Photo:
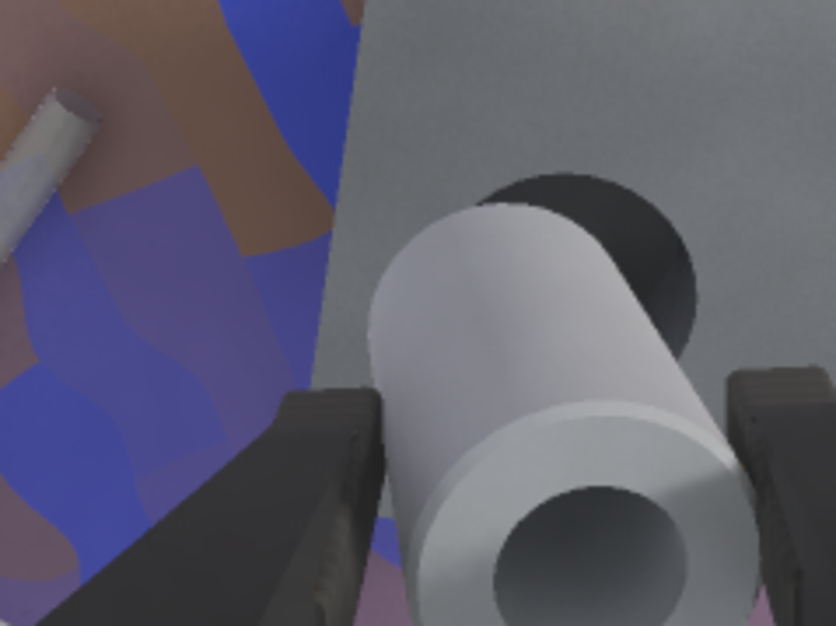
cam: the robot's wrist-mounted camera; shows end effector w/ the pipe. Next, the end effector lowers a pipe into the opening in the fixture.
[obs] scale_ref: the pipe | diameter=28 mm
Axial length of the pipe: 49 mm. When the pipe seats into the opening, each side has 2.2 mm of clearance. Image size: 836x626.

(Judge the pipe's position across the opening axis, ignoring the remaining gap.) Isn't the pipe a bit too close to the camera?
Yes
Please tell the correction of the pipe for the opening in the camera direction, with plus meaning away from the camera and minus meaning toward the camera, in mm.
+6.0 mm
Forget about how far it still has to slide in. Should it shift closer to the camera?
No
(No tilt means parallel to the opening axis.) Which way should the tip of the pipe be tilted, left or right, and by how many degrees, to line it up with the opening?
Right, 10.4 degrees
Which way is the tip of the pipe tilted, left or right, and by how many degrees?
Left, 10.4 degrees
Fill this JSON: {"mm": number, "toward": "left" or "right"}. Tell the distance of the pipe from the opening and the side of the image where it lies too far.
{"mm": 7.3, "toward": "left"}
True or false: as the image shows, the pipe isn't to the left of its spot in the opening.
False
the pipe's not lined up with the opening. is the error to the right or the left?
to the left
